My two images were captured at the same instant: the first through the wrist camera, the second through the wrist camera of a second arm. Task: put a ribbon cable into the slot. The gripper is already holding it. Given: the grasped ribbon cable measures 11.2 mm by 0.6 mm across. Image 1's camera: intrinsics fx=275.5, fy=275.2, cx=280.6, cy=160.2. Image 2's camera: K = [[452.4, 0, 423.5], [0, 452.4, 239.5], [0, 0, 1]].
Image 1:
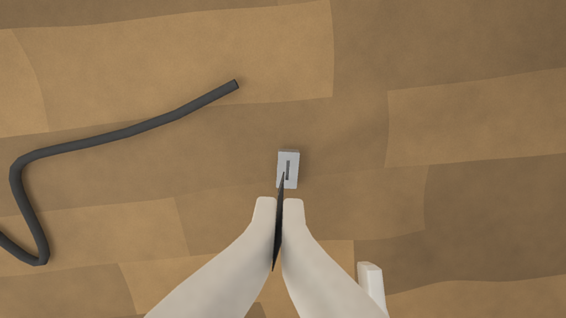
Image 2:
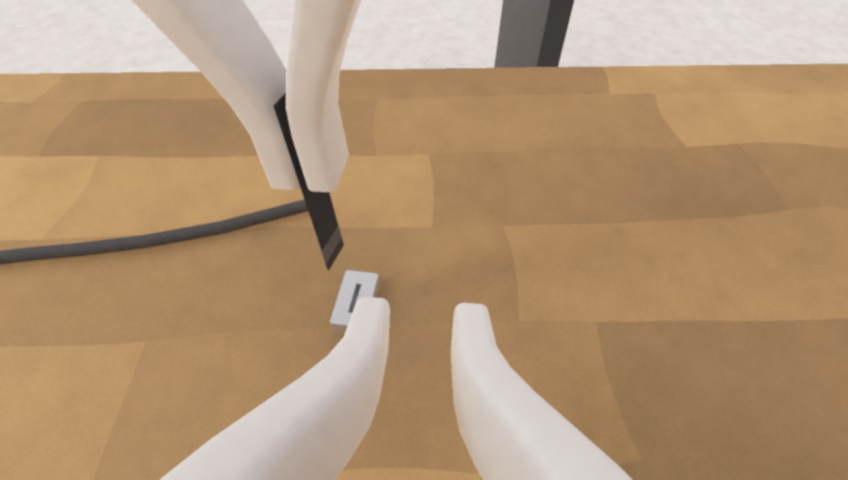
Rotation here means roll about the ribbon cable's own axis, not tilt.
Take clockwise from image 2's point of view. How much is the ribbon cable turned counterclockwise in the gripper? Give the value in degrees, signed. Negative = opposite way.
-11.4

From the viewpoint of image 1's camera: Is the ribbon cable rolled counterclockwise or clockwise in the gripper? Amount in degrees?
Clockwise, 11.4°

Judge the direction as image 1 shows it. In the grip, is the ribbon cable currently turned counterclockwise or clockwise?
Clockwise

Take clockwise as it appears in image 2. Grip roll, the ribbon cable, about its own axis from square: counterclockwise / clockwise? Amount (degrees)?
Clockwise, 11.4°
